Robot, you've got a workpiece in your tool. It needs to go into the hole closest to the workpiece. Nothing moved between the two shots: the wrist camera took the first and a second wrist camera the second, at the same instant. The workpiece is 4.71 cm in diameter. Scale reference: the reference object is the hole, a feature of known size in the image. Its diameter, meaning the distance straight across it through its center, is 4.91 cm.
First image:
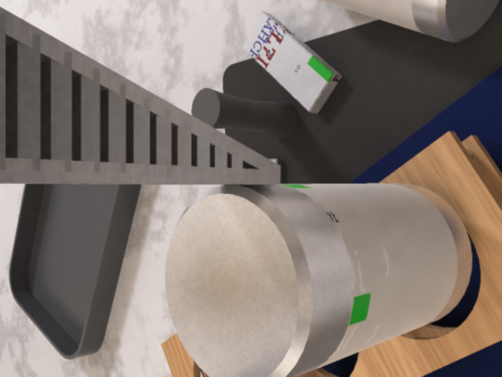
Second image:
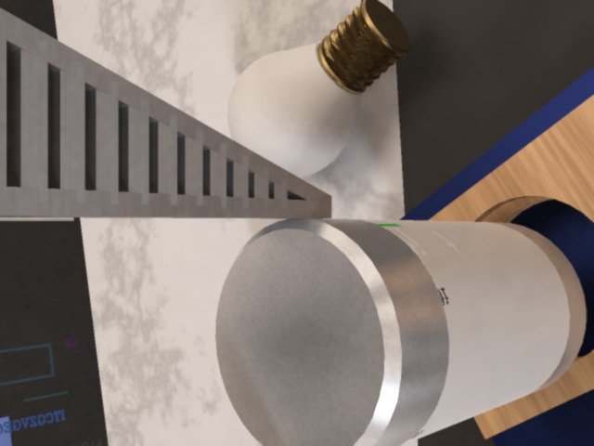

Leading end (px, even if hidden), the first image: (404, 253)
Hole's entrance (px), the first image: (411, 269)
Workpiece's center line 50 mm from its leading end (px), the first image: (315, 270)
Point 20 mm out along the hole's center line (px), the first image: (382, 275)
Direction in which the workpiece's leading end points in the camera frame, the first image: [0.68, -0.01, 0.73]
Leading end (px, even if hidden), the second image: (502, 307)
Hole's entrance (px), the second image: (529, 282)
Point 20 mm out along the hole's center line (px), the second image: (496, 286)
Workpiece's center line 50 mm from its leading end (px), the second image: (397, 325)
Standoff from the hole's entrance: 10.5 mm
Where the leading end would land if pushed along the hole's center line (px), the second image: (519, 304)
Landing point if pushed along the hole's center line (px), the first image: (419, 251)
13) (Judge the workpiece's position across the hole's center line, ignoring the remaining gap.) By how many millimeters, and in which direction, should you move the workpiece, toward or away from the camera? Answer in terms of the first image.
4.7 mm away from the camera
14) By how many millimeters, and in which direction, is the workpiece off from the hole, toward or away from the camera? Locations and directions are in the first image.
4.7 mm toward the camera
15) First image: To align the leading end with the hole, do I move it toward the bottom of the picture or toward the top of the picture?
Down
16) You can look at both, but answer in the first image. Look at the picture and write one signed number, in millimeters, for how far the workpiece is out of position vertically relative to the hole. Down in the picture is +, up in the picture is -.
-5.6 mm
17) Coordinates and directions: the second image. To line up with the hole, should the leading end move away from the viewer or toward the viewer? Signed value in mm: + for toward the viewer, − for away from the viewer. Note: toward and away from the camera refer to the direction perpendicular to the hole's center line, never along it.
4.5
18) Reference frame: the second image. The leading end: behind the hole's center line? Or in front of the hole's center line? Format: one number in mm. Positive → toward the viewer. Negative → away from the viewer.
-4.5
